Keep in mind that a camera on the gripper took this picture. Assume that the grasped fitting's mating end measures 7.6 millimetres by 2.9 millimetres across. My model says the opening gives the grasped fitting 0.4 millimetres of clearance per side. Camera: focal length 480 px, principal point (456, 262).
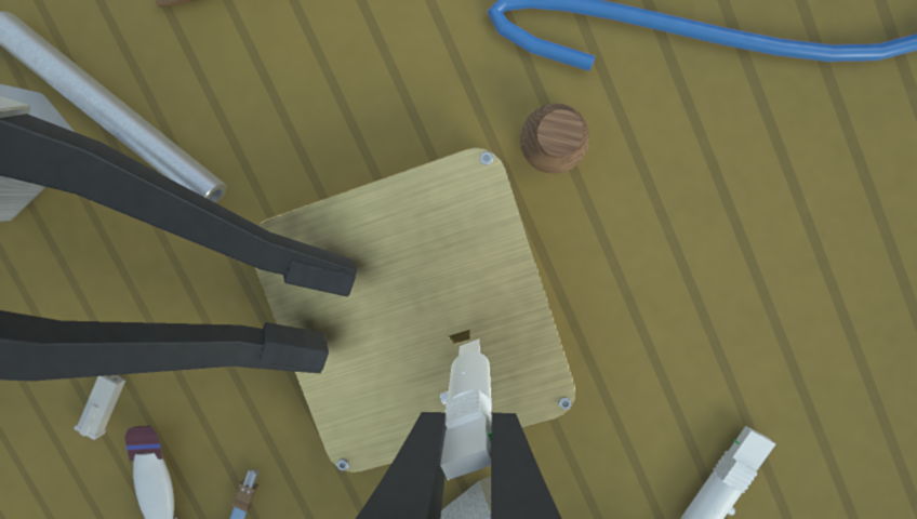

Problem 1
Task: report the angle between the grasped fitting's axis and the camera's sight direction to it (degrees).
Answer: 24
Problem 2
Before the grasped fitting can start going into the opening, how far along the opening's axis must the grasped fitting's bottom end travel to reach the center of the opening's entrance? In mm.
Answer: 12 mm
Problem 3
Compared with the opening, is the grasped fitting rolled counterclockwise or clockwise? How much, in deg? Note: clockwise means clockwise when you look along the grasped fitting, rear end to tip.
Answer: 4° counterclockwise
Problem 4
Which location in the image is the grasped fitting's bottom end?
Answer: (471, 345)
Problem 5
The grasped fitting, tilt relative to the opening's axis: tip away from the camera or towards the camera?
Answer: towards
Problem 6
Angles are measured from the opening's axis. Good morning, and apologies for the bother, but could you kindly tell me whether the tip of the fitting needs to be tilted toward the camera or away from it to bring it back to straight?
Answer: Away
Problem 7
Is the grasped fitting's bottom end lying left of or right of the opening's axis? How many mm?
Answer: 4 mm right
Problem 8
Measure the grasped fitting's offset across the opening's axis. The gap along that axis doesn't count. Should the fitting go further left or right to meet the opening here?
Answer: left
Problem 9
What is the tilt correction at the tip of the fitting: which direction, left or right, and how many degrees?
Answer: Right, 3°
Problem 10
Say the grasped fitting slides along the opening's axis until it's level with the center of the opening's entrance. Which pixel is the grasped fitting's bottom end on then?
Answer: (472, 335)
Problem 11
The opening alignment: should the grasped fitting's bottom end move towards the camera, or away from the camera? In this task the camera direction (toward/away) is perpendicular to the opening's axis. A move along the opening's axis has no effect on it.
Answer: away
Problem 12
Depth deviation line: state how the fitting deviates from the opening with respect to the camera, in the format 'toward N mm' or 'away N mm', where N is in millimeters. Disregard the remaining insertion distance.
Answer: toward 2 mm
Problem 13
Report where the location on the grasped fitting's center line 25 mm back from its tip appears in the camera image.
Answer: (469, 379)
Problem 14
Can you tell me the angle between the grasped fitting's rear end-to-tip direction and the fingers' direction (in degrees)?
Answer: 7
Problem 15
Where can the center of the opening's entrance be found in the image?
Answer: (460, 337)
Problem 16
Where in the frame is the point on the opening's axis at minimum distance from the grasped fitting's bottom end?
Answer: (457, 347)
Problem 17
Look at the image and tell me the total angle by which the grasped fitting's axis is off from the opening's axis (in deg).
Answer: 6
